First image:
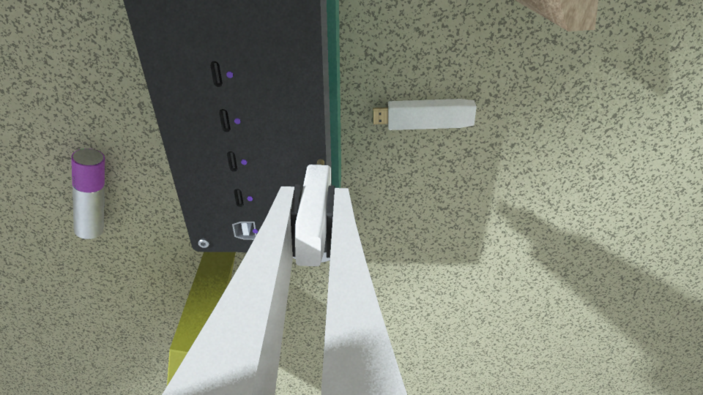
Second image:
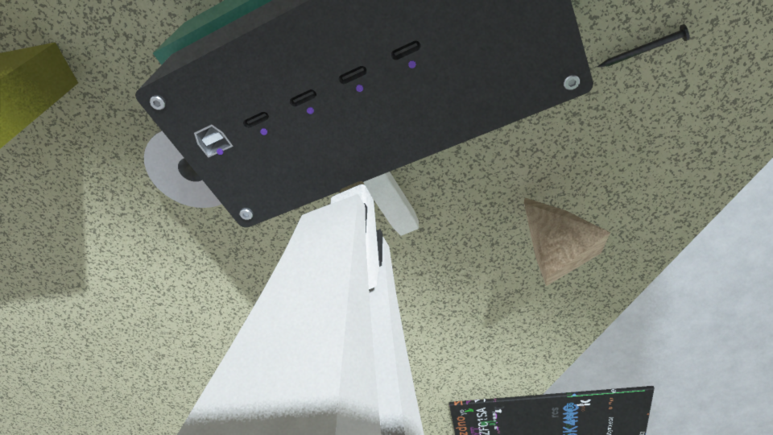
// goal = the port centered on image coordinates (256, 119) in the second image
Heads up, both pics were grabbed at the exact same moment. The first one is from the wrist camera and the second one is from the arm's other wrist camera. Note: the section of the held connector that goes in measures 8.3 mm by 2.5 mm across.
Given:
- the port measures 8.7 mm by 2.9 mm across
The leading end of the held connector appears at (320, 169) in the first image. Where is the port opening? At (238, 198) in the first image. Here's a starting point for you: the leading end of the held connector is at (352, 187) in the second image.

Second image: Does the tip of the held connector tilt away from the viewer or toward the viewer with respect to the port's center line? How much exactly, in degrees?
5° away
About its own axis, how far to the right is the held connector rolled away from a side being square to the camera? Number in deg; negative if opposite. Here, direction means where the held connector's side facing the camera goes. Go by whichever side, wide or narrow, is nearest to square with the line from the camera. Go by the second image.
-25
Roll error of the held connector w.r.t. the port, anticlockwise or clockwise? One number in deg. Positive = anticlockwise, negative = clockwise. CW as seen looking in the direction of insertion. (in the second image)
-2
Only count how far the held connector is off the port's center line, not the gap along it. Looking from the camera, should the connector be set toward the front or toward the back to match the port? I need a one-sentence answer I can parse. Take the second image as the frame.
It should be set toward the front.
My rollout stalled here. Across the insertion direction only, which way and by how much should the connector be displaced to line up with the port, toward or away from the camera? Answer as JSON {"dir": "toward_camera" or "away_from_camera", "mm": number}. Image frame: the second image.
{"dir": "toward_camera", "mm": 11}
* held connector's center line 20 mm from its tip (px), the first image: (316, 200)
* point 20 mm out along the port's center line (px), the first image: (227, 234)
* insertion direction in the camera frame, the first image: [0.01, -0.62, 0.78]
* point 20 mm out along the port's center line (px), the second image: (239, 154)
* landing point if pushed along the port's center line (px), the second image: (353, 181)
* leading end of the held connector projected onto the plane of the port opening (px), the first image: (321, 163)
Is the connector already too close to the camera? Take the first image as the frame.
Yes
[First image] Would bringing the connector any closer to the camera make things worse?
Yes
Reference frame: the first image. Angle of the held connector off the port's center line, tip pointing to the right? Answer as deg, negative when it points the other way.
2
